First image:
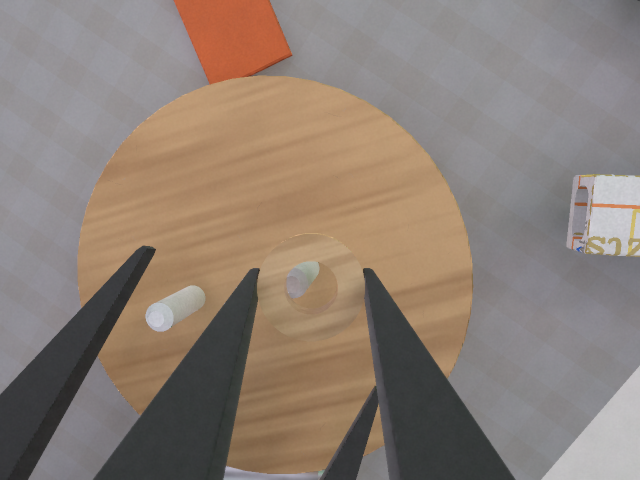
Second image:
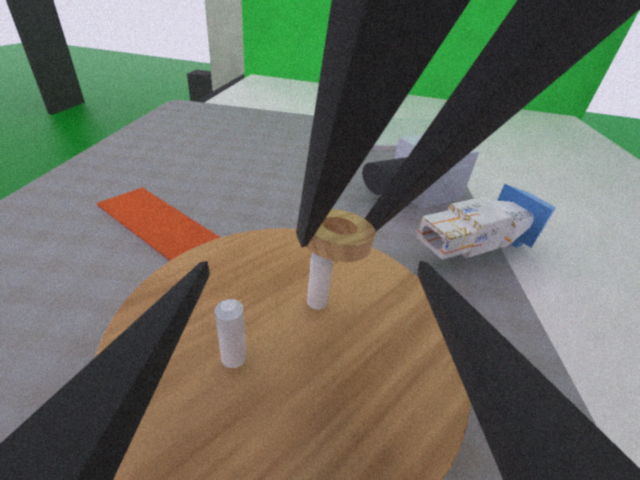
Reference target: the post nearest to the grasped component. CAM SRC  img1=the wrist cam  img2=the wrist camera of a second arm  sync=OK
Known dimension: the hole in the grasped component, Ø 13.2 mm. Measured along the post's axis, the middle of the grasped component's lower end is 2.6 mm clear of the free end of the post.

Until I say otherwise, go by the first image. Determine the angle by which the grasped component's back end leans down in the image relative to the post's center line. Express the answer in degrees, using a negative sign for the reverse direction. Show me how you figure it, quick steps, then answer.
Leading end at [311, 283]
10 mm back along its center line: [310, 289]
If it were straight, that would be at [305, 291]
The difference has a component of 2.1 px up in the image
At about 4.13 px/mm, that's 2.1 / 4.13 = 0.5 mm
Its back end leans asin(0.5 / 10) = 3° that way, so its leading end points down in the image
Answer: -3

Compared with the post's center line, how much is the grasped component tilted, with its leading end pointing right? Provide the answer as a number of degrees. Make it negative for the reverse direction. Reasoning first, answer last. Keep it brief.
Leading end at [311, 283]
10 mm back along its center line: [310, 289]
If it were straight, that would be at [305, 291]
The difference has a component of 5.3 px right
At about 4.15 px/mm, that's 5.3 / 4.15 = 1.3 mm
Its back end leans asin(1.3 / 10) = 7° that way, so its leading end points left
Answer: -7

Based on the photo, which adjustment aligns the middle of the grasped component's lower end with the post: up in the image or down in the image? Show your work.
Leading end at [311, 283], post at [291, 284]
Gap along the axis ≈ 2.6 mm
Pushed straight on, it lands at [313, 281]
Its miss has a component of 3.5 px up in the image
Scale that way ≈ 3.69 px/mm
Offset = 3.5 / 3.69 = 0.9 mm
Answer: Down
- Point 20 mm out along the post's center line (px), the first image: [274, 302]
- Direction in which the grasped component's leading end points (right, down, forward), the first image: [0.00, -0.06, 1.00]
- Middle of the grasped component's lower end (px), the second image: [336, 242]
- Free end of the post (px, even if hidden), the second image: [322, 252]
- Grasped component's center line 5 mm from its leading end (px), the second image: [338, 230]
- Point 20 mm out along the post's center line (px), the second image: [328, 206]
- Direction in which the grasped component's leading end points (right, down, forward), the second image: [-0.17, 0.85, 0.50]
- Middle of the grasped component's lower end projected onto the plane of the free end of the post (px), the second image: [335, 247]
